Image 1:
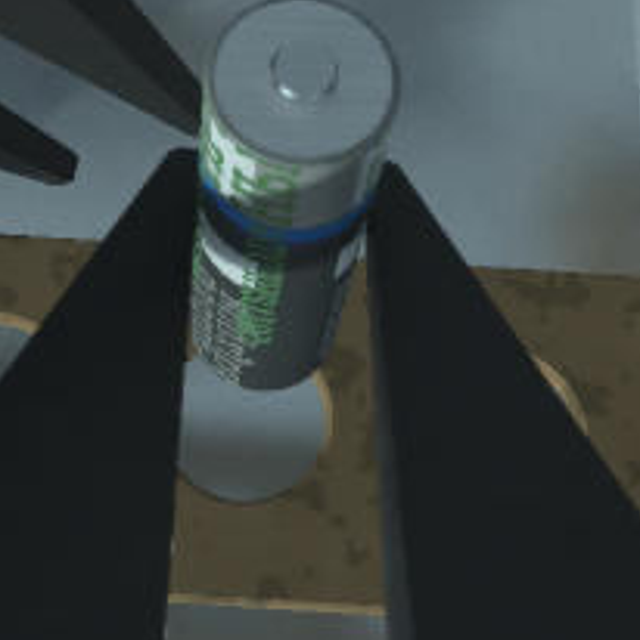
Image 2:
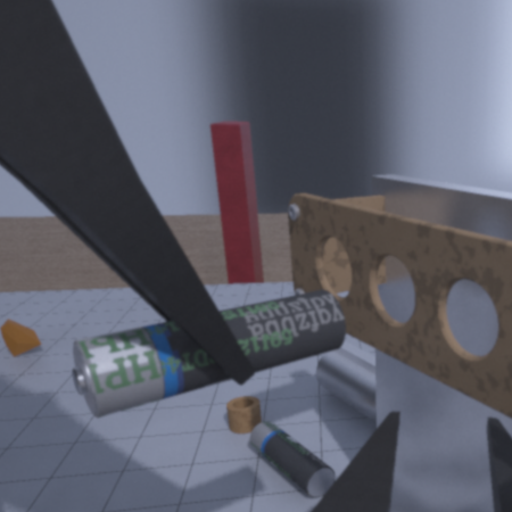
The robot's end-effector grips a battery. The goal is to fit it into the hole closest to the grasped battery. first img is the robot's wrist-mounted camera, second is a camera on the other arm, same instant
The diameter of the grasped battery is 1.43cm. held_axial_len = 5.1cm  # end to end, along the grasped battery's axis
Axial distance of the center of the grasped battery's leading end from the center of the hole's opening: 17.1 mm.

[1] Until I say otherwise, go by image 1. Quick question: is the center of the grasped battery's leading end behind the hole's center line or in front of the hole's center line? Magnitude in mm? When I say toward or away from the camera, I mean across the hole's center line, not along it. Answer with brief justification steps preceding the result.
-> Image 1: tip at (263, 319), hole at (244, 414)
Image 2: tip at (330, 319), hole at (391, 290)
Let g be the gap along the axis, d the offset away from image 1's camera, and s the offset to the right in image 1
s ≈ 0.4 mm
In image 1 it looks 9.0 mm out along the axis: 0.3 g + 0.95 d = 9.0
In image 2 it looks 15.3 mm out along the axis: 0.82 g + 0.26 d + 0.51 s = 15.3
Solving: g = 17.1 mm, d = 4.1 mm
Answer: behind, 4.1 mm

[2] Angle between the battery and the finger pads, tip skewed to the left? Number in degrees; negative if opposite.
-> 0

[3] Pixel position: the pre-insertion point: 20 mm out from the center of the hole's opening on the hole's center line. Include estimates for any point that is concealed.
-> (254, 349)

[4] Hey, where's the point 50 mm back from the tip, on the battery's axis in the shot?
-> (303, 76)

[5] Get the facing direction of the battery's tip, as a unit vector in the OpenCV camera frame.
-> [-0.07, 0.56, 0.83]

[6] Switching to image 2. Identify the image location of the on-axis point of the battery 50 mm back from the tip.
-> (83, 380)

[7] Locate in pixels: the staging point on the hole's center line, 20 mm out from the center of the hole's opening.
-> (320, 306)

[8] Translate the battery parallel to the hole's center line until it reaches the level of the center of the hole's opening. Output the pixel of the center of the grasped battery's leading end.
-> (389, 305)

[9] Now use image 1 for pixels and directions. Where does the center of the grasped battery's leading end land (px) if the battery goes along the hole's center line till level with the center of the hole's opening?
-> (254, 377)

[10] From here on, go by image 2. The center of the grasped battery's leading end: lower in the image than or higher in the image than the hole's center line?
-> lower

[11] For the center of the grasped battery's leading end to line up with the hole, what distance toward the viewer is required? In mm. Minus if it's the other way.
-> 2.3

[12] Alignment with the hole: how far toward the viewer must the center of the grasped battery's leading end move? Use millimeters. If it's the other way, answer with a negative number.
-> 2.3
